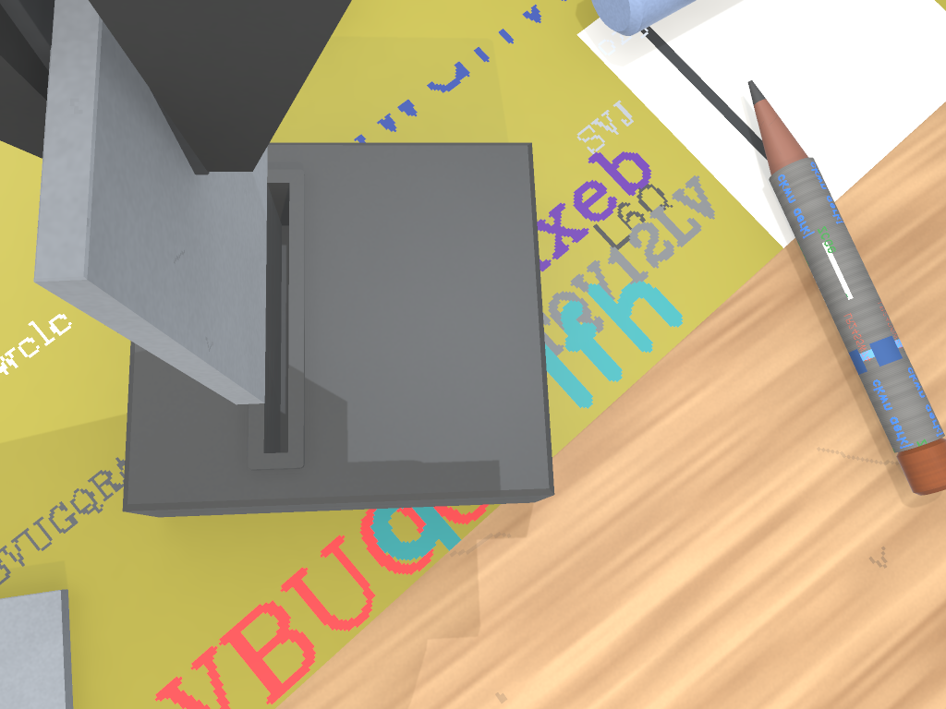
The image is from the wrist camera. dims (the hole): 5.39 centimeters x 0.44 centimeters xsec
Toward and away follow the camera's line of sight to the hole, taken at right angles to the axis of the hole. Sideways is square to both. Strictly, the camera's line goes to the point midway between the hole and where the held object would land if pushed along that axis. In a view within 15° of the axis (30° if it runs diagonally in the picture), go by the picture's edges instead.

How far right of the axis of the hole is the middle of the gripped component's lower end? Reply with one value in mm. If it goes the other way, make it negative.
2.5

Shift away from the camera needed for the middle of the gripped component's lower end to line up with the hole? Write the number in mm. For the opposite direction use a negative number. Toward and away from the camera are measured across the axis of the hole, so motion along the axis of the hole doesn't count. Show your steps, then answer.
Bottom at [253, 224], hole at [277, 312]
Gap along the axis ≈ 40.4 mm
Pushed straight in, it lands at [287, 303]
Its miss has a component of 4.8 px away from the camera
Scale that way ≈ 5.0 px/mm
Offset = 4.8 / 5.0 = 1.0 mm
Answer: -1.0
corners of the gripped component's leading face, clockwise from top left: [242, 61], [268, 60], [265, 403], [236, 404]
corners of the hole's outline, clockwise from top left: [267, 182], [289, 182], [287, 452], [263, 453]
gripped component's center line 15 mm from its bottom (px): [224, 182]
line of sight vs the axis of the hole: 18°
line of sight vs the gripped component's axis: 25°
